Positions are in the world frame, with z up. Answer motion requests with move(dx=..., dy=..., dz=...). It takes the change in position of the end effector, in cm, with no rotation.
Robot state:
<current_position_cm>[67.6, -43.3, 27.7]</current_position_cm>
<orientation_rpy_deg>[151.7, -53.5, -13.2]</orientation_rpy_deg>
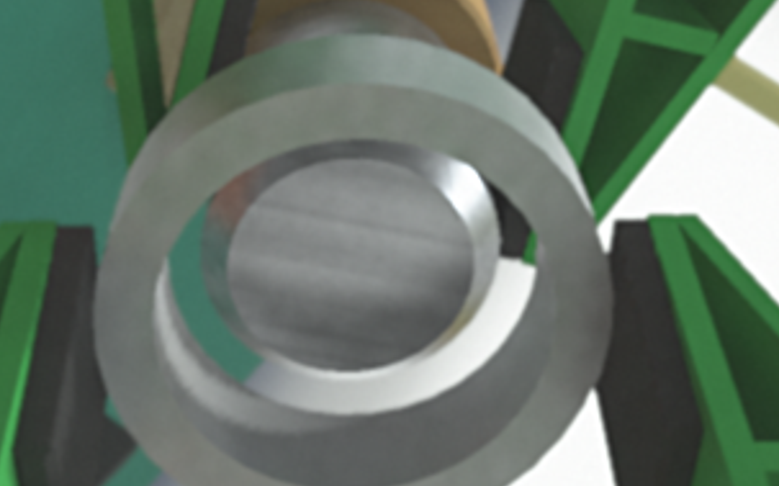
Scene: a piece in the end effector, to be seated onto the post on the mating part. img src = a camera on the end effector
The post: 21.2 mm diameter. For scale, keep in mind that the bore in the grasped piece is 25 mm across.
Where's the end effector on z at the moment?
27.7
